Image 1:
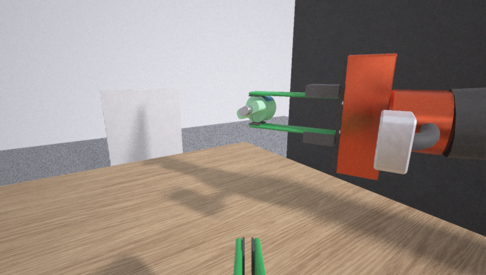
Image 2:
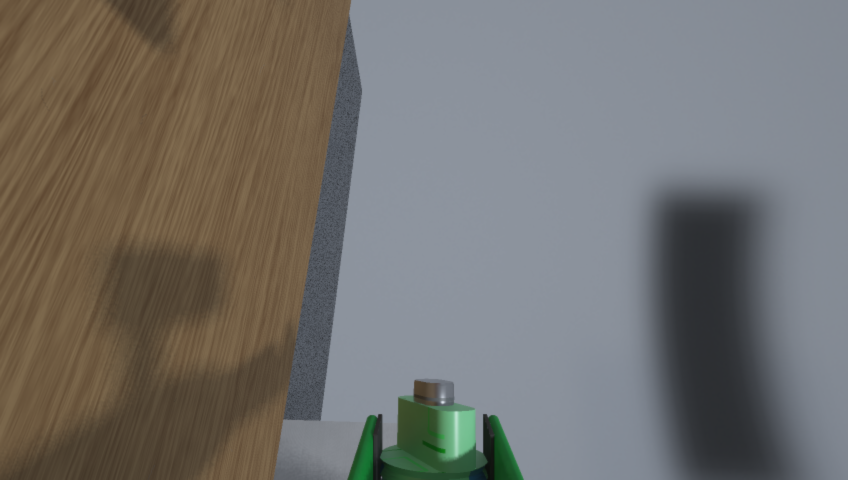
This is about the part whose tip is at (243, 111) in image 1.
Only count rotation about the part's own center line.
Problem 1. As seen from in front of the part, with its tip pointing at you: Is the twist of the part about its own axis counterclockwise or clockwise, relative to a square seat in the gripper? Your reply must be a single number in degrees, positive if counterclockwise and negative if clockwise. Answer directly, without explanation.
+26
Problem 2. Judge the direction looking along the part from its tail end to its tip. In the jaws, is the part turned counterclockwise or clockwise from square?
clockwise
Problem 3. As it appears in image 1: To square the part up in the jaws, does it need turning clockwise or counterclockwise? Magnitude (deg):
26° clockwise
